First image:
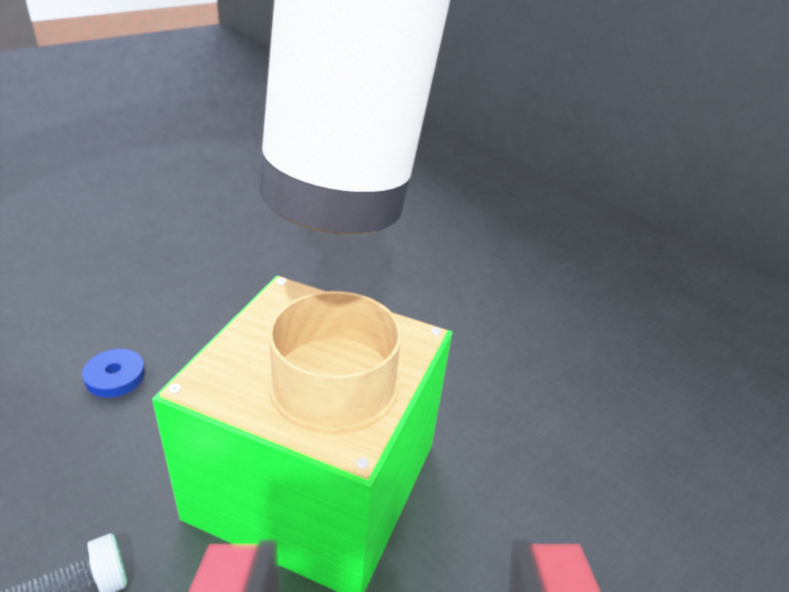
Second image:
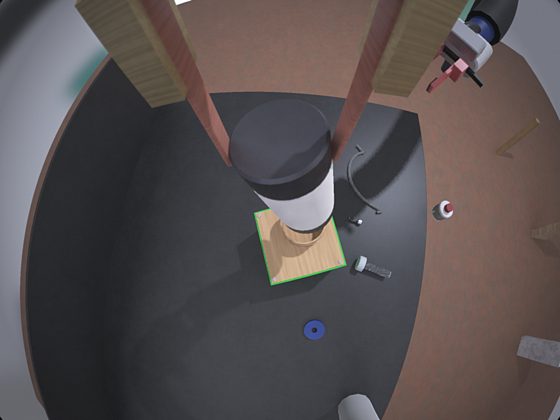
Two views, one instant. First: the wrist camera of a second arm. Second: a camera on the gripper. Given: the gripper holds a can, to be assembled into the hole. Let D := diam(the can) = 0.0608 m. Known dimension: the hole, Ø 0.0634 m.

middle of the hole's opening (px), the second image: [303, 221]
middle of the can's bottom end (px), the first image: [331, 201]
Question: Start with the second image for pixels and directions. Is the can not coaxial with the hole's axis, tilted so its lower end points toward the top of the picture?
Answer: no
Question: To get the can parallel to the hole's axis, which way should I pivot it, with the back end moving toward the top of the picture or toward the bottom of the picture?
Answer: down
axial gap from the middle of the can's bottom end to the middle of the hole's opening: 76.1 mm
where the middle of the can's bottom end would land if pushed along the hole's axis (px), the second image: [306, 221]
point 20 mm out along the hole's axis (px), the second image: [302, 218]
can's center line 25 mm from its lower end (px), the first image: [340, 146]
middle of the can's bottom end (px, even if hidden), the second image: [306, 207]
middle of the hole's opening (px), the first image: [335, 331]
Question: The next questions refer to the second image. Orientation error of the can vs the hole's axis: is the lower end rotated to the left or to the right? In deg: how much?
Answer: 6.9° right
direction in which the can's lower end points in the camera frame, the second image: [0.24, 0.30, 0.92]
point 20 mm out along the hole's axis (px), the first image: [336, 300]
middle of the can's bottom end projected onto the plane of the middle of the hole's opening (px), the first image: [329, 335]
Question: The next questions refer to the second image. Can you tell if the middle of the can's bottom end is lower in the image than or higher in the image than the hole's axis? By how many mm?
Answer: 0.3 mm lower
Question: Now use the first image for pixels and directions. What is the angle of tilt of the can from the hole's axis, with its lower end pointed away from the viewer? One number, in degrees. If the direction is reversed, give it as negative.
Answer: -3.4
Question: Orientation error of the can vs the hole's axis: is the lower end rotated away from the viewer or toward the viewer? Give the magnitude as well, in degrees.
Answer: 3.4° toward
